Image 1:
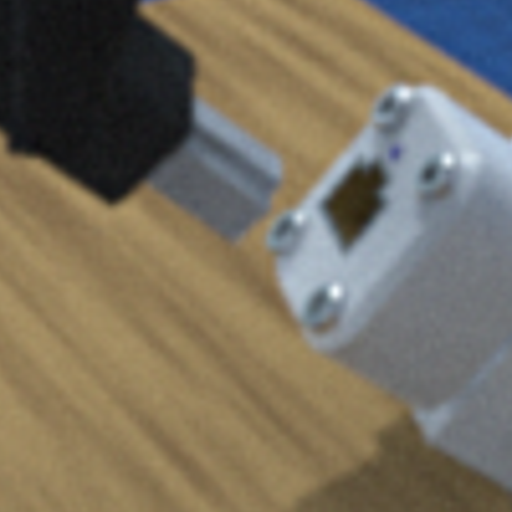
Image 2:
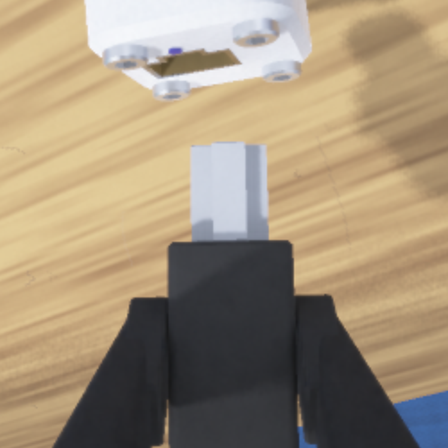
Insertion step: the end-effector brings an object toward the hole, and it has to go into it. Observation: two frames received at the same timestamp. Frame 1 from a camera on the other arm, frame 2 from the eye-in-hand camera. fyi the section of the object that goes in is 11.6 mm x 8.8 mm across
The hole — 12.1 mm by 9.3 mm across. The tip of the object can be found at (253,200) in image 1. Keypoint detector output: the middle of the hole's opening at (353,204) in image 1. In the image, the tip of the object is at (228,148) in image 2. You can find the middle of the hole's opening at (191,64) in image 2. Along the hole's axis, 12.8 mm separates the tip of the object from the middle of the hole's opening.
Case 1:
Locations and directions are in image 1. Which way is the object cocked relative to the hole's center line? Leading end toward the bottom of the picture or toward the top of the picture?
Down

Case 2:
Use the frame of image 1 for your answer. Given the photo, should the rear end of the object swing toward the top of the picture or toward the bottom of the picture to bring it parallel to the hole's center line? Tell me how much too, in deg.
3° down

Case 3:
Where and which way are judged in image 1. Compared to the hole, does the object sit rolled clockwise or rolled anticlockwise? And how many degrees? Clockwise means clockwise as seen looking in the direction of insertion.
13° clockwise

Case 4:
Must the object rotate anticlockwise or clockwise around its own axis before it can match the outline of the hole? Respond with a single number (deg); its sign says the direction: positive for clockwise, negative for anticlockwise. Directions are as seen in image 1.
-13

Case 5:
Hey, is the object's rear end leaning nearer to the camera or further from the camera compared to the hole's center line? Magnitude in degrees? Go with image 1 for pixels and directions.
4° further

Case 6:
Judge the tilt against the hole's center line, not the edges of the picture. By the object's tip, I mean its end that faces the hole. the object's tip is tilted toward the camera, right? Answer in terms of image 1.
yes
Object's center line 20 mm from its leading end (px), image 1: (123,107)
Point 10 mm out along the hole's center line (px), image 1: (293,166)
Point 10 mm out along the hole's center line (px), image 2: (198,128)
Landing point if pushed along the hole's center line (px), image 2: (219,69)
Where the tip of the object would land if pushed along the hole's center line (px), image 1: (331,248)

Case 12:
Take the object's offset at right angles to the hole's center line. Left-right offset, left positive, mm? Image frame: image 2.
-4.2 mm
